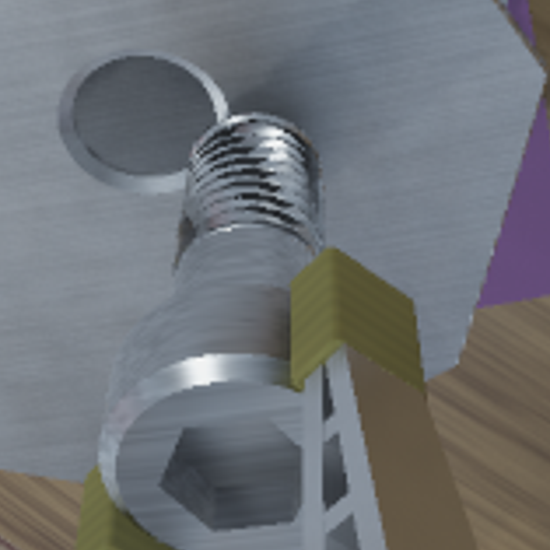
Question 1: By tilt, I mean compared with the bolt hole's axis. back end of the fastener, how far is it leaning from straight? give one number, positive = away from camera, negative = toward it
-5°
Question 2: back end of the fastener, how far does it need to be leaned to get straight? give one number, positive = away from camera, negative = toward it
+5°
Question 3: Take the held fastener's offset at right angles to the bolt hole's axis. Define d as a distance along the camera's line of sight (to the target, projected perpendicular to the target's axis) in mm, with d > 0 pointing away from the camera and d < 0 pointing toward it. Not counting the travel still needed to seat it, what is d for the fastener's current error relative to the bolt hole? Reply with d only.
4.5
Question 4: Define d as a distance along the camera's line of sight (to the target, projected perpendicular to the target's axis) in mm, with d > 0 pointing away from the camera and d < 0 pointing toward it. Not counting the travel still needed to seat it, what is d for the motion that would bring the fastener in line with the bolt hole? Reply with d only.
-4.5
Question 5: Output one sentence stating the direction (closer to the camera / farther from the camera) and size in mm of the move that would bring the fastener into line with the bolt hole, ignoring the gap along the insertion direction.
Move it 4.5 mm closer to the camera.
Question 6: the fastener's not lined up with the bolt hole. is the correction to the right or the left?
to the left
